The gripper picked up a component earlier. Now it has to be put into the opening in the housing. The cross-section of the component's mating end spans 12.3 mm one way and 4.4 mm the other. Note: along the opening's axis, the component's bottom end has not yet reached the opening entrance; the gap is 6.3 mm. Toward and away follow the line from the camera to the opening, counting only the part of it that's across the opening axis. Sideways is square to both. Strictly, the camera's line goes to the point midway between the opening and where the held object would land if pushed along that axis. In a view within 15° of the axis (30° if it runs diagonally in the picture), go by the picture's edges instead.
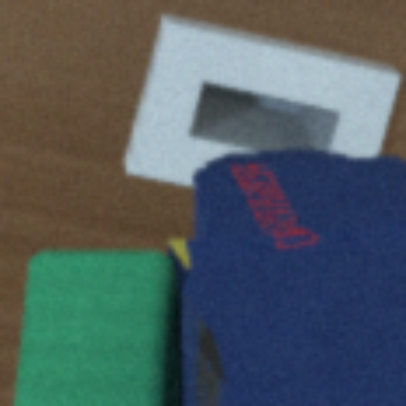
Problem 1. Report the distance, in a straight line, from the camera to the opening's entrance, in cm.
16.9 cm

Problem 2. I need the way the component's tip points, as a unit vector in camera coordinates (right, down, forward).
[-0.22, -0.22, 0.95]

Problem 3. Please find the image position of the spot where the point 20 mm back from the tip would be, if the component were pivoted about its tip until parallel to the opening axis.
(298, 240)

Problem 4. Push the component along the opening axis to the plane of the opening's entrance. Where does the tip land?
(258, 143)

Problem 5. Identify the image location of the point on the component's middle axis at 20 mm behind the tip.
(304, 239)

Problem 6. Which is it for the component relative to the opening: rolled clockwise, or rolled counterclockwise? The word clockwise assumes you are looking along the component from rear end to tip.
counterclockwise

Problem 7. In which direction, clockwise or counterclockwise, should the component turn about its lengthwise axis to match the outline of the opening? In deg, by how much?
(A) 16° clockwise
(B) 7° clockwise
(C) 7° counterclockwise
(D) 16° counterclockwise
A

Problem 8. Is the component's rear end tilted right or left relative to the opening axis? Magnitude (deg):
1° right

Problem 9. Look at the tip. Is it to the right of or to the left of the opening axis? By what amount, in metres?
0.0013 m left

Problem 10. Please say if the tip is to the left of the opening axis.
yes

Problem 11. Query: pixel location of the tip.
(266, 163)

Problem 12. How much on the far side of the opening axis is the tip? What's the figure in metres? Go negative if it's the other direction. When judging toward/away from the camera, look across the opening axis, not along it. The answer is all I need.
0.0015

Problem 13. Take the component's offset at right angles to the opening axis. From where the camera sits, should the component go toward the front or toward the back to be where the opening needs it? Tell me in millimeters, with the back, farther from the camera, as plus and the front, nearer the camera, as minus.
-1.5 mm

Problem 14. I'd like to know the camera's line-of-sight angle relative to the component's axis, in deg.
19

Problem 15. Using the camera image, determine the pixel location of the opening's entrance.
(265, 123)
